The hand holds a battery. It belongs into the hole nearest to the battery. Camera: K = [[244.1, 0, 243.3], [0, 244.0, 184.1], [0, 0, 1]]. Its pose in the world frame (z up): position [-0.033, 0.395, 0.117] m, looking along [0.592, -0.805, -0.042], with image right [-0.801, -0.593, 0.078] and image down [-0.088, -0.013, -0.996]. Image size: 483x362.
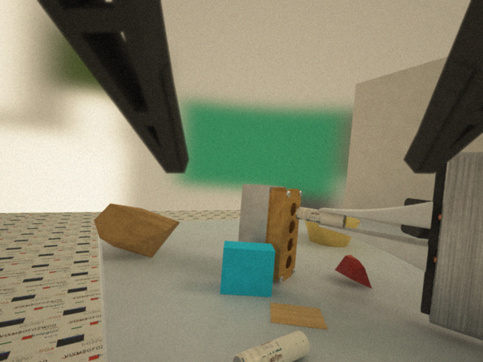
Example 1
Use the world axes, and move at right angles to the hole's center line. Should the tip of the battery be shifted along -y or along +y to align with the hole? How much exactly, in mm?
Unclear from this view: somewhere between 6.0 mm -y and 5.0 mm +y. A closer look or another angle would help.

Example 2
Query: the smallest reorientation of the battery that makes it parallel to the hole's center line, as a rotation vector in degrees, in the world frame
[0, 0, 0]

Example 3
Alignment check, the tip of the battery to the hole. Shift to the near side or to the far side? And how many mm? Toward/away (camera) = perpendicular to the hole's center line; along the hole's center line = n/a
Can't tell exactly from this view: probably between 3.0 mm to the near side and 10.0 mm to the far side. I'd look again from closer, or from another side.

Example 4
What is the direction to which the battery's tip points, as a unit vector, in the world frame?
[1.00, 0.00, 0.00]

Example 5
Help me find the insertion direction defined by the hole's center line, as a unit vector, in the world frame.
[1.00, 0.00, 0.00]
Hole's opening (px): (293,209)
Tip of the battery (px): (298,213)
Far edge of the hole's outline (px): (296,210)
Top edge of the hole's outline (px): (294,202)
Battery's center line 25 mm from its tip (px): (320,216)
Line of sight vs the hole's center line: 66°
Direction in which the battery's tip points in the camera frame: [-0.80, -0.09, 0.59]
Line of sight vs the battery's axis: 67°
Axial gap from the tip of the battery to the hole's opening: 7.1 mm
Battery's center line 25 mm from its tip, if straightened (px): (320,216)
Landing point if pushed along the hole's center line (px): (292,212)
